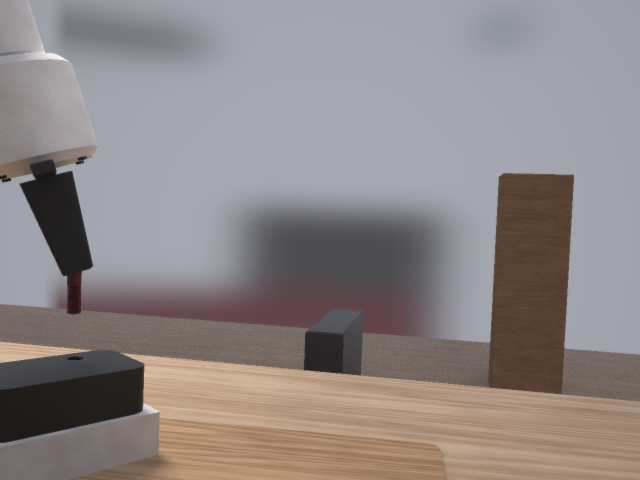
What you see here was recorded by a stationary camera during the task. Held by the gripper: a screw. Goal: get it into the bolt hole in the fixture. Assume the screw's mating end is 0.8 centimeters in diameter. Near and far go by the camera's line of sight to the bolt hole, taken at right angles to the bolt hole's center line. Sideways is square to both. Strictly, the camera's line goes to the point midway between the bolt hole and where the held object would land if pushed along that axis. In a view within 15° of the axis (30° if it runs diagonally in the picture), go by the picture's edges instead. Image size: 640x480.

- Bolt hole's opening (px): [75, 358]
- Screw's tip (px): [73, 312]
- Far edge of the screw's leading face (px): [73, 310]
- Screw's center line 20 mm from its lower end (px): [74, 279]
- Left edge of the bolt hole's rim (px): [67, 358]
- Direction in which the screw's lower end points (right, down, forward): [-0.09, 0.98, 0.17]

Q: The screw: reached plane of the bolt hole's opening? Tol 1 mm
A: No
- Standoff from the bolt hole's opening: 27 mm
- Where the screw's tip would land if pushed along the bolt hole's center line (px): [72, 358]

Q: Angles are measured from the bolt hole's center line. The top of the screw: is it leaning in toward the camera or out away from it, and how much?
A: In toward the camera, 8 degrees

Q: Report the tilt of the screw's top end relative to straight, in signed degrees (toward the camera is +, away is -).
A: +8°

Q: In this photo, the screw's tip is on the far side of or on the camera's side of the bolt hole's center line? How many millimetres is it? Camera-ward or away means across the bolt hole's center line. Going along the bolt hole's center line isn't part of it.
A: Can't tell exactly from this view: probably between 8 mm to the camera's side and 3 mm to the far side. A closer look or another angle would help.

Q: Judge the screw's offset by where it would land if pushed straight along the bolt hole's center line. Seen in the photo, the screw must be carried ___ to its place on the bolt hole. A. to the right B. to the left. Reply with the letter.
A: A

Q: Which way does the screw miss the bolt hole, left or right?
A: left
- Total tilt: 8 deg
